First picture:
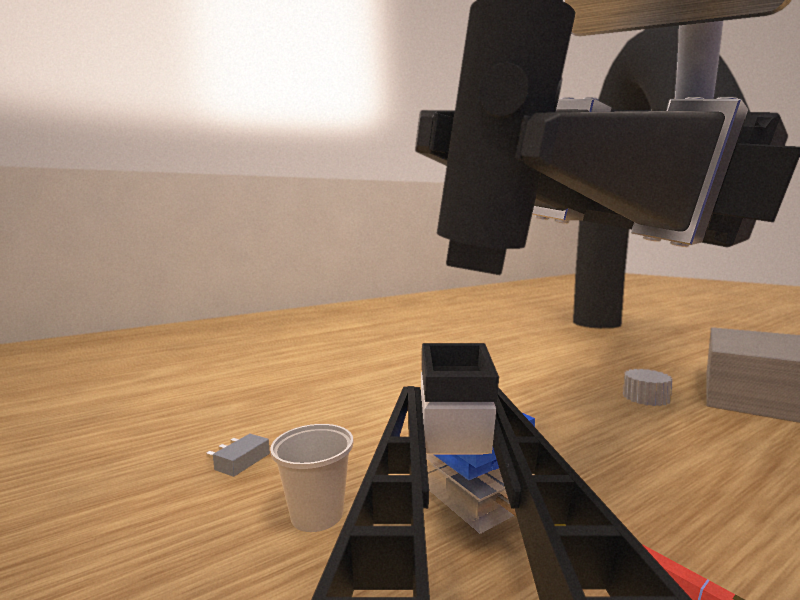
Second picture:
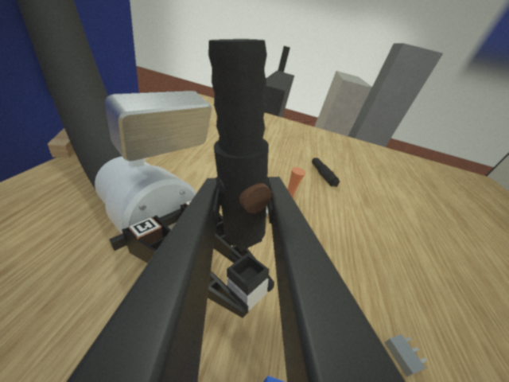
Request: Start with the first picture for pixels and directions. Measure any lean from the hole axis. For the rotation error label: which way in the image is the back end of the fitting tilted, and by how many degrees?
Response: Right, 6.3°

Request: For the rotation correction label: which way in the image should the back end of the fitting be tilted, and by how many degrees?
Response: Left, 6.3°

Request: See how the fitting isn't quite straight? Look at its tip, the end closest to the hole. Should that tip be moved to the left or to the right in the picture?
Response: Right

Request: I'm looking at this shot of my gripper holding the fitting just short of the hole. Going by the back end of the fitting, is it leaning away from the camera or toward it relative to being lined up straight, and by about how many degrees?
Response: Away from the camera, 3.7°

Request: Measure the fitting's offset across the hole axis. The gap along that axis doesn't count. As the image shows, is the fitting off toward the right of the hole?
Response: Yes

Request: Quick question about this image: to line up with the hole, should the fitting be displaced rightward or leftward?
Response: It should be displaced leftward.
